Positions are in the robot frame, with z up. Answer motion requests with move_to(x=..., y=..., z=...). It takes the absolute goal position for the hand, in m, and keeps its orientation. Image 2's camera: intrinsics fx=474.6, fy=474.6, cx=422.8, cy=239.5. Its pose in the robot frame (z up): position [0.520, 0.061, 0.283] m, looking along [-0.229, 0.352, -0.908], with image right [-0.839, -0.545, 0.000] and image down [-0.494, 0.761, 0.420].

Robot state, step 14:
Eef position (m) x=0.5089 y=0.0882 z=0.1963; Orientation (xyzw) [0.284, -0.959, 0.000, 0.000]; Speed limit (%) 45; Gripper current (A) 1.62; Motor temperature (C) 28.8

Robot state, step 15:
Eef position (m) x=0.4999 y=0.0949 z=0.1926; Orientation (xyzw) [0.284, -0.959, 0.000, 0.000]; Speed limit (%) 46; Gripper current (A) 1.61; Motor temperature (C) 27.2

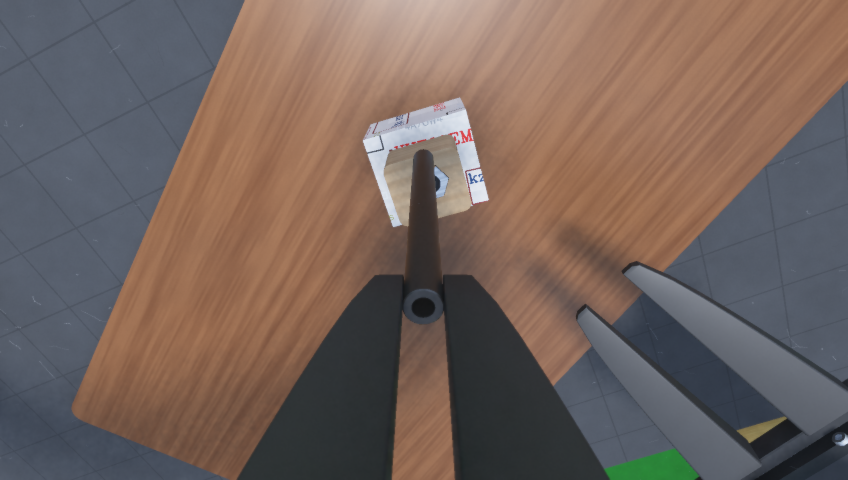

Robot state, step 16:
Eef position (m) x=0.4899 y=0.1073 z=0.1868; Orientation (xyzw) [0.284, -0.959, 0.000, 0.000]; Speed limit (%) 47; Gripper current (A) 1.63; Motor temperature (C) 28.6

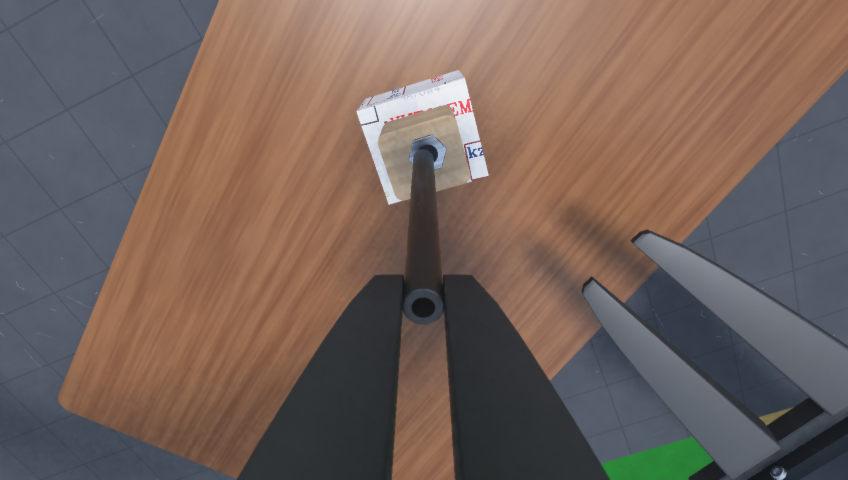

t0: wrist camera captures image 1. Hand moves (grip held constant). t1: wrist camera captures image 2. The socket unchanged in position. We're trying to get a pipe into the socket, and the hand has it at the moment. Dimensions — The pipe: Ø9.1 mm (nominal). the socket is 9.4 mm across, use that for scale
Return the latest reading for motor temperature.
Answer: 28.6 C
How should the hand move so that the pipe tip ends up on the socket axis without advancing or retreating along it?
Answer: move_to(x=0.4890, y=0.1051, z=0.1868)
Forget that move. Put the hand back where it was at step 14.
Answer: move_to(x=0.5089, y=0.0882, z=0.1963)
